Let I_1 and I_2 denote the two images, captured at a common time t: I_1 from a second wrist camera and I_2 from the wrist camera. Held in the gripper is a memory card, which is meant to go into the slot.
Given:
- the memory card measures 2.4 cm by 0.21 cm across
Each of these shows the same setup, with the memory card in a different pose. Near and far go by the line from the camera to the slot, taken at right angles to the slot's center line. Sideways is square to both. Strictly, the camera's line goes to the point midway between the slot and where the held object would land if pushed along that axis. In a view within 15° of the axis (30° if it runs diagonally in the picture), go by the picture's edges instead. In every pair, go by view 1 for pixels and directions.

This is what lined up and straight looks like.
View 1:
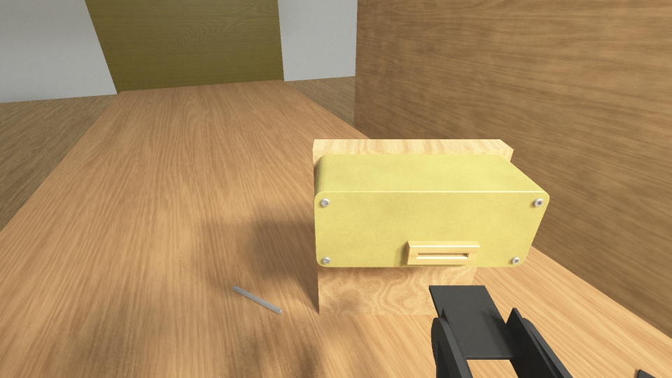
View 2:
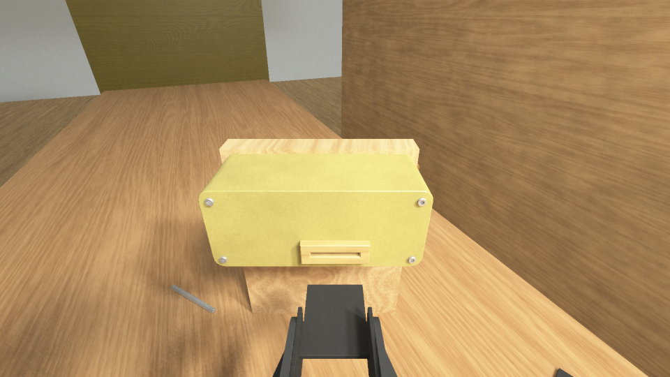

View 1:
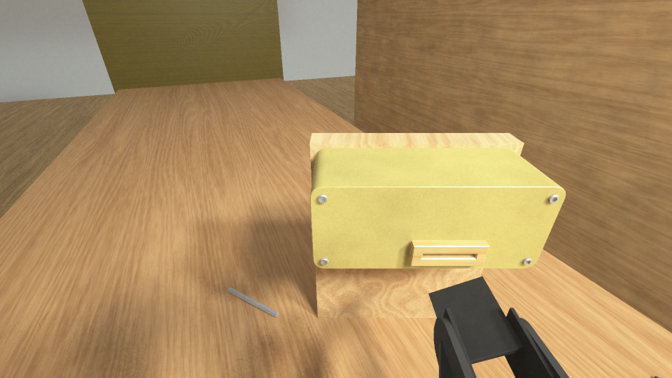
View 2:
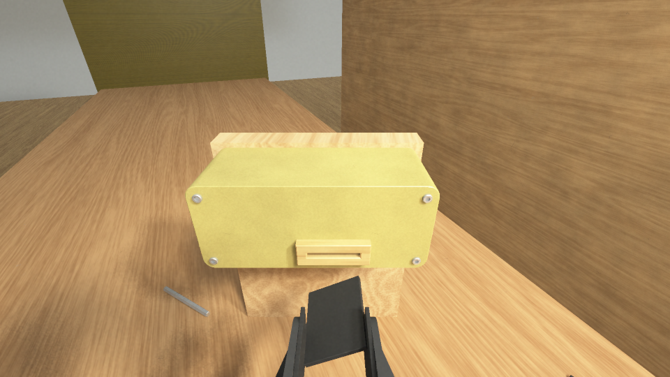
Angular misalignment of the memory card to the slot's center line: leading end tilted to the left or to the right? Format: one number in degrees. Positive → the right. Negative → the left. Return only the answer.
-1

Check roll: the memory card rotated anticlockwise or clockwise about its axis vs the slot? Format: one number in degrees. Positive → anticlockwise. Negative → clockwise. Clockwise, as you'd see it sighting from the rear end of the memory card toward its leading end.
26

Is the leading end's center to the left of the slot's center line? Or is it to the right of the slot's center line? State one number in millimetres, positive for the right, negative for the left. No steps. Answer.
-2.9

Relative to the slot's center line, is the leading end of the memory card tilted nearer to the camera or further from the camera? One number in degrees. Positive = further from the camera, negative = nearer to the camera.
-1

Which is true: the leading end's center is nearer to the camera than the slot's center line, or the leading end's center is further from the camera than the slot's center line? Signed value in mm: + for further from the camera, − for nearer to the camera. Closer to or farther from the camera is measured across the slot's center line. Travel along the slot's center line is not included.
6.2

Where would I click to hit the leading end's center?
[455, 286]

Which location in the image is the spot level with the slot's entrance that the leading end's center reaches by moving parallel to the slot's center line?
[447, 267]

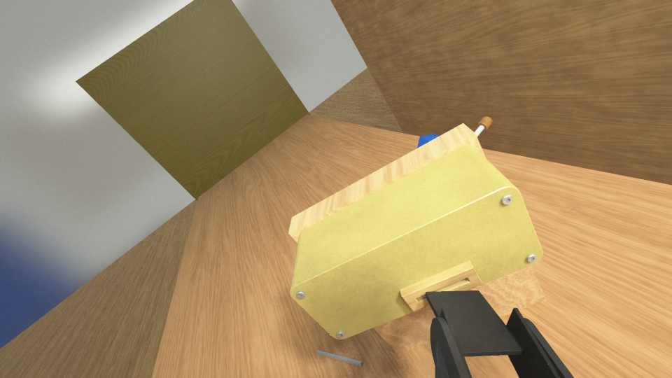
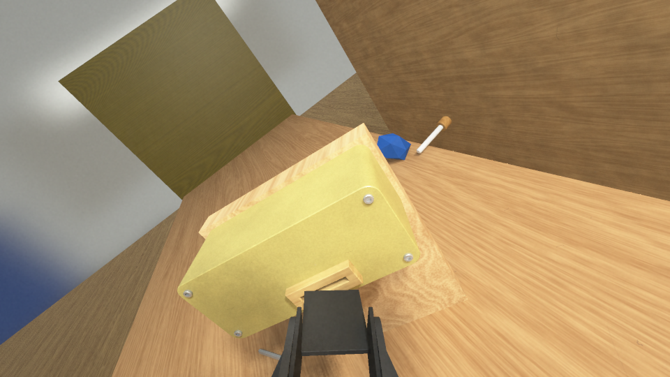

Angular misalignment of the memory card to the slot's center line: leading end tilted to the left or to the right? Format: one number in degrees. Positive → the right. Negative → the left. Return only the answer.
-8

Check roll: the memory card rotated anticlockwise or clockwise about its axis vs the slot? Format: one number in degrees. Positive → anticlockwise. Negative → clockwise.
-34

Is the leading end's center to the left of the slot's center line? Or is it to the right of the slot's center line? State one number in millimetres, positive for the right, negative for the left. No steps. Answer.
3.6

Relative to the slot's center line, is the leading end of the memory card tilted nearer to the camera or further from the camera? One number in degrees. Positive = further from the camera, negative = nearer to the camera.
8

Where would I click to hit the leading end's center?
[451, 292]

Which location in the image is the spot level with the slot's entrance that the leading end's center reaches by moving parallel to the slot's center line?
[450, 289]
